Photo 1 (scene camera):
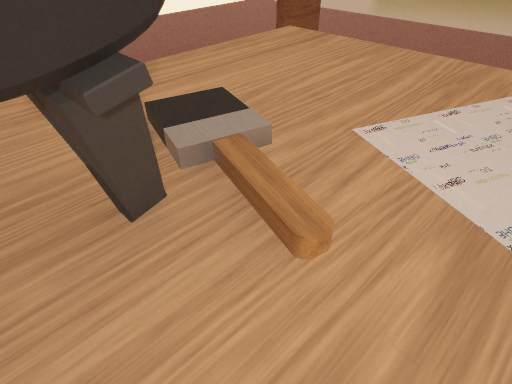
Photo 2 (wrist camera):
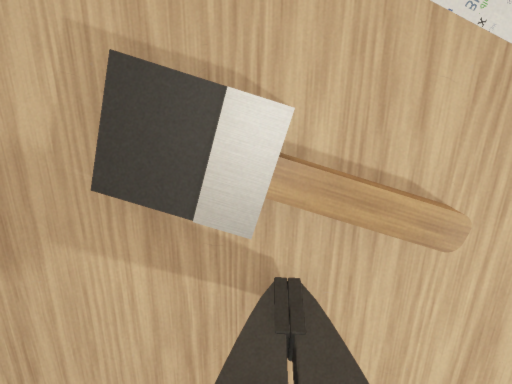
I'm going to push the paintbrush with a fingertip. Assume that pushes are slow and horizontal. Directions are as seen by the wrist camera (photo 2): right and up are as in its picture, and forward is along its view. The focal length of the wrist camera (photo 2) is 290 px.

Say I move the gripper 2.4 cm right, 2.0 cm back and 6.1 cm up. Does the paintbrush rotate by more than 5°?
Yes

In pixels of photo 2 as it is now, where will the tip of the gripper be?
(349, 161)

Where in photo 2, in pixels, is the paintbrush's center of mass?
(250, 167)
